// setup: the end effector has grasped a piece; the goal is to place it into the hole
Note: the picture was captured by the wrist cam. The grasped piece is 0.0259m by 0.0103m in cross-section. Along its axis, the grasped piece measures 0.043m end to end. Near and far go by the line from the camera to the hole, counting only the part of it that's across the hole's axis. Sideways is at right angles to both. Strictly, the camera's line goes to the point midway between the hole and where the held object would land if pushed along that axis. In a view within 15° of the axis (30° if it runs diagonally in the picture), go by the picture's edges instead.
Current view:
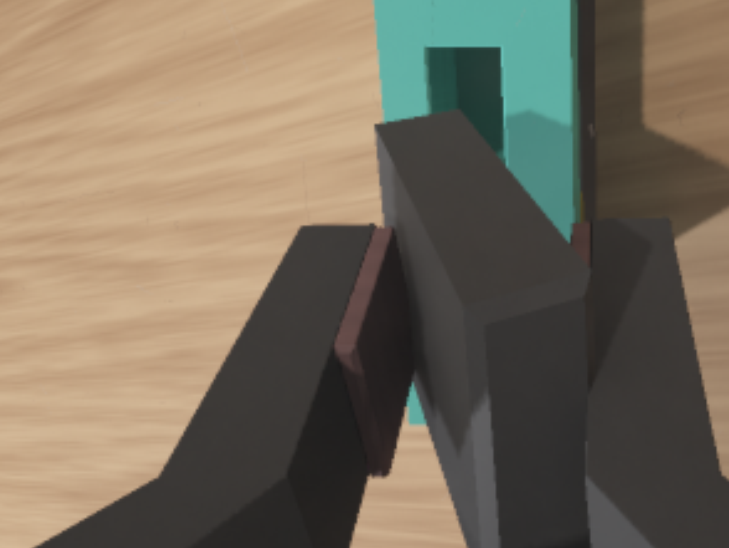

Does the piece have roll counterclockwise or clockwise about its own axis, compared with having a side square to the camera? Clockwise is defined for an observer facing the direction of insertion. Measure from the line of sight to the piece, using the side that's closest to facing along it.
Clockwise
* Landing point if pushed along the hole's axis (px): x=451, y=140
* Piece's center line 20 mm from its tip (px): x=465, y=294
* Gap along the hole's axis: 19 mm
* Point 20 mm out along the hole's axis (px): x=441, y=205
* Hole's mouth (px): x=467, y=131
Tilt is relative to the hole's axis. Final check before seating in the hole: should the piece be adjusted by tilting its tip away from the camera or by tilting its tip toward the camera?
It should be adjusted by tilting its tip 14° toward the camera.
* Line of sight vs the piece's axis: 28°
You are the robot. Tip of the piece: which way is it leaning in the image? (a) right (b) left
b
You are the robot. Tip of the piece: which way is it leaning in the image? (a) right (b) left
b
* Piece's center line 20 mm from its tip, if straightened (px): x=381, y=320
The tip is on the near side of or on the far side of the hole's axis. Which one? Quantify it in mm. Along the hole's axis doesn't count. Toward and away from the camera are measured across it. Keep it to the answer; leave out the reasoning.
2 mm to the far side
